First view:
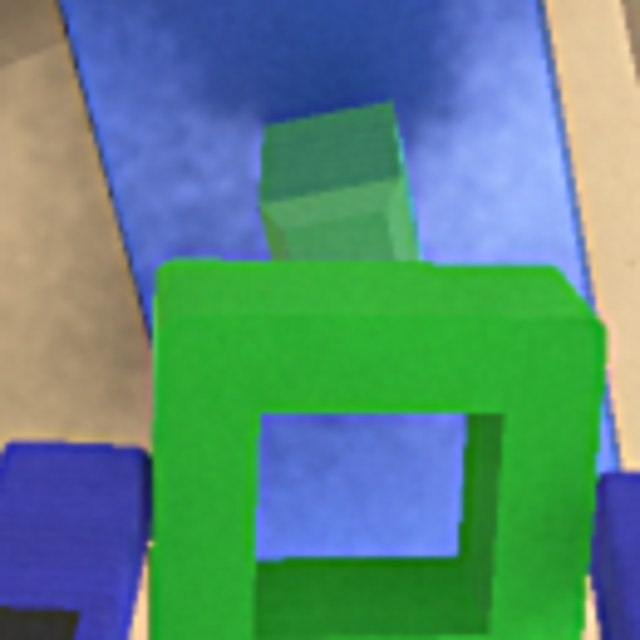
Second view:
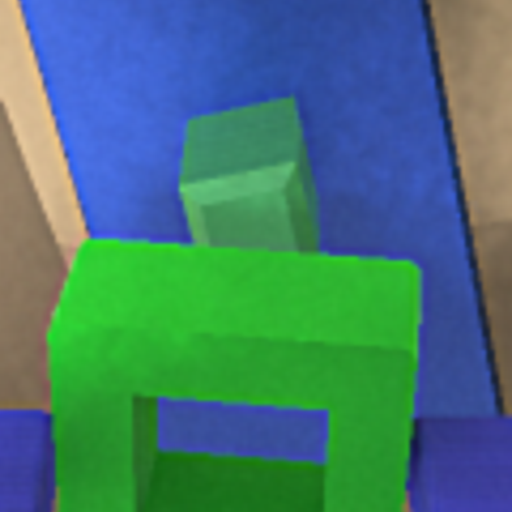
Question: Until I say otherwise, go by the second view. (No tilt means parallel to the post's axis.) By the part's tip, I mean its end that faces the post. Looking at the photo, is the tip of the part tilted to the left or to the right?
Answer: To the right.
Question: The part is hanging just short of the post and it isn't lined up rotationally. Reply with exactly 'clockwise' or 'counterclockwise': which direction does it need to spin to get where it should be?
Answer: counterclockwise
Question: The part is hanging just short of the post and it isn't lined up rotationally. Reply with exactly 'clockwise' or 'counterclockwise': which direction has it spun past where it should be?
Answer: clockwise
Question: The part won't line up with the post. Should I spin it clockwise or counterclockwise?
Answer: Spin it 15° counterclockwise.
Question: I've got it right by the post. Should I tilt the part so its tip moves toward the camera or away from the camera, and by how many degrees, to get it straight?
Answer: Tip away from the camera, 8°
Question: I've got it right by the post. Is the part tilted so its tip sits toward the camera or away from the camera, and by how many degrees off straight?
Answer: Tip toward the camera, 8°
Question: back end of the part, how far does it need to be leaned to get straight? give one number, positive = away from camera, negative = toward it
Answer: -8°
